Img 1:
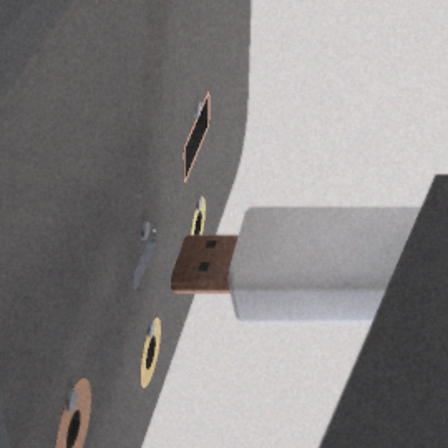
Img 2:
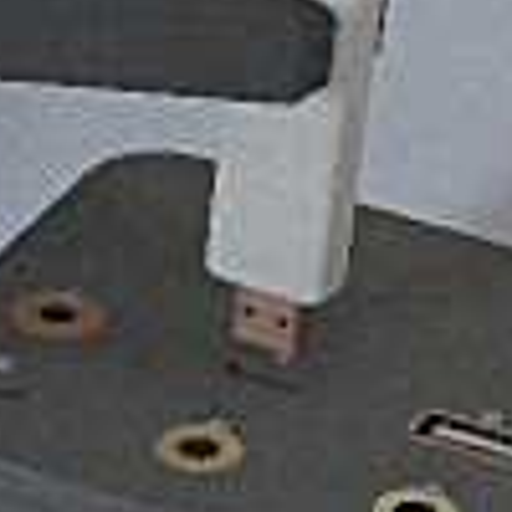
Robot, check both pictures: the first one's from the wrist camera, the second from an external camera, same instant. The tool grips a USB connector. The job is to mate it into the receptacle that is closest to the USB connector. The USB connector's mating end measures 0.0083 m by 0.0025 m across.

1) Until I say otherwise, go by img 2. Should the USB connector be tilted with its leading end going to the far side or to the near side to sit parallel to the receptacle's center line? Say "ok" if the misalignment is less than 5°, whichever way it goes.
Far side
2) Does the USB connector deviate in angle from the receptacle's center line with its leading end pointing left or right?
Left
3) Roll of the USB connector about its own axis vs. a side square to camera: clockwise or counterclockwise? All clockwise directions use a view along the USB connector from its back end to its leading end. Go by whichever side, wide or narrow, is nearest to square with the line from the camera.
Clockwise
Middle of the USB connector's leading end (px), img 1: (179, 263)
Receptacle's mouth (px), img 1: (145, 258)
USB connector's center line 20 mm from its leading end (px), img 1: (359, 263)
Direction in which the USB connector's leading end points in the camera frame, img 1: [-1.00, 0.00, 0.00]
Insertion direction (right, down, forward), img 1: [-0.98, -0.15, -0.09]
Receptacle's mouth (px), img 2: (265, 376)
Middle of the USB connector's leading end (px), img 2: (266, 344)
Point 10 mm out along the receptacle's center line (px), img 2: (267, 290)
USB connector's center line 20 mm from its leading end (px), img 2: (290, 156)
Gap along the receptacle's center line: 3.8 mm
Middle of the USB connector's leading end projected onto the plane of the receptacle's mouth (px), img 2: (265, 376)
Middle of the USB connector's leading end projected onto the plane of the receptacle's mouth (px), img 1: (145, 258)
